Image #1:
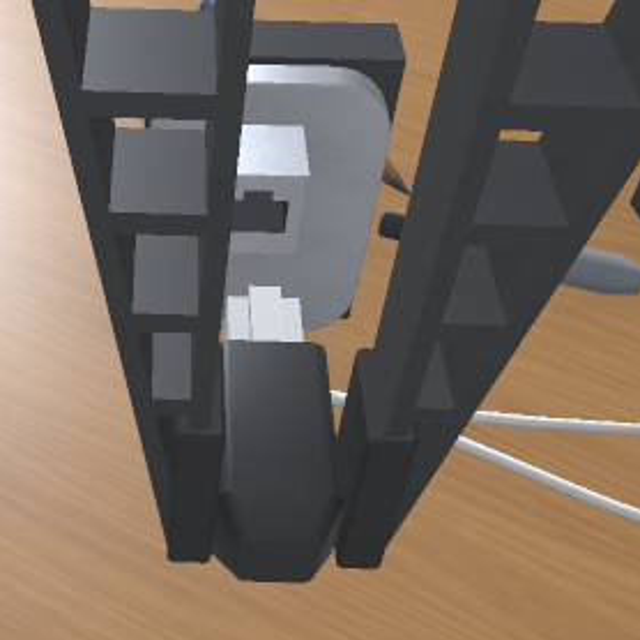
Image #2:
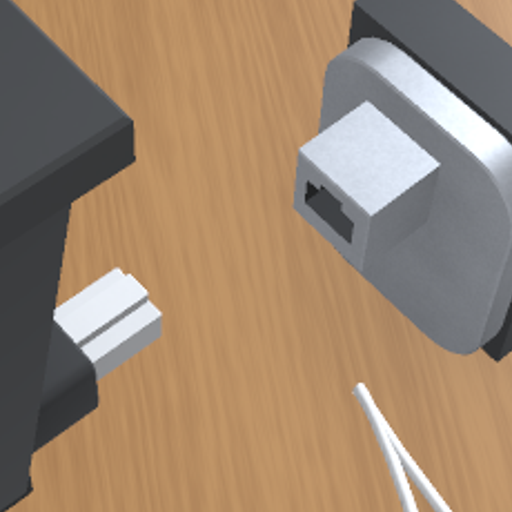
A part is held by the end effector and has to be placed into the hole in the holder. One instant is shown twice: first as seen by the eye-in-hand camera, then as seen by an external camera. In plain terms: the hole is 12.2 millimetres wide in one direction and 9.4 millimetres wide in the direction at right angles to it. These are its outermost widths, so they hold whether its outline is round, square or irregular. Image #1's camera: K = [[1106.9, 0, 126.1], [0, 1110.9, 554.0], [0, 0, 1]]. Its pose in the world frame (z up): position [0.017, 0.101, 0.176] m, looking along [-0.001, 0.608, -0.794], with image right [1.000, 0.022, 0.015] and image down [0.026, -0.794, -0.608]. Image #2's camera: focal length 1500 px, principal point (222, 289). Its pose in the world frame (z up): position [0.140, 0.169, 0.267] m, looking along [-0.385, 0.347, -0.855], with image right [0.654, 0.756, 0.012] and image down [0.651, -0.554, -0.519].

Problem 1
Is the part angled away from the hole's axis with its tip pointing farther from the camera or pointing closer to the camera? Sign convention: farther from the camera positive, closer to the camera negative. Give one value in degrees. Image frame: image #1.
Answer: 1
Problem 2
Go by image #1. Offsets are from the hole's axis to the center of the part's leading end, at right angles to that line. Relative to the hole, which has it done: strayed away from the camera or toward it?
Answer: toward
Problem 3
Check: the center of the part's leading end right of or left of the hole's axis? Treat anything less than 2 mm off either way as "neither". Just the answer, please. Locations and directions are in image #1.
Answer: neither
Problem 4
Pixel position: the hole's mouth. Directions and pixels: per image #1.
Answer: (255, 216)
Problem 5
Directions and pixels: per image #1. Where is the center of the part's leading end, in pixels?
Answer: (261, 312)
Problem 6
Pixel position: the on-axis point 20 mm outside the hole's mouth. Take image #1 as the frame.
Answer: (260, 283)
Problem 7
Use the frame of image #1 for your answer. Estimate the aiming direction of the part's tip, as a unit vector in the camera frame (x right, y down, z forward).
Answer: [0.03, -0.78, 0.62]
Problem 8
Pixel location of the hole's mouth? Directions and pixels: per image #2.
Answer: (328, 212)
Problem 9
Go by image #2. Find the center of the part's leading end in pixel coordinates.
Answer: (140, 300)
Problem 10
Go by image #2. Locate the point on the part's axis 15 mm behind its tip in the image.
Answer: (66, 351)
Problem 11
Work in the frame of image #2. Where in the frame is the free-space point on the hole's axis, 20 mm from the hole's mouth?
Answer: (244, 274)
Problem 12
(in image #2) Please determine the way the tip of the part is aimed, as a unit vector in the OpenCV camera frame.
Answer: [0.76, -0.54, 0.36]
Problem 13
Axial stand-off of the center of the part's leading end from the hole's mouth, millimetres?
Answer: 41.0 mm
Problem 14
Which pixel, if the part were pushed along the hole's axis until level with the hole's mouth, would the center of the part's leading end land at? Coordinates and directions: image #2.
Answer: (324, 168)
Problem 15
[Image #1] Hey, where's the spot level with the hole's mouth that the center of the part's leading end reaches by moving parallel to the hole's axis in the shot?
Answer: (249, 166)
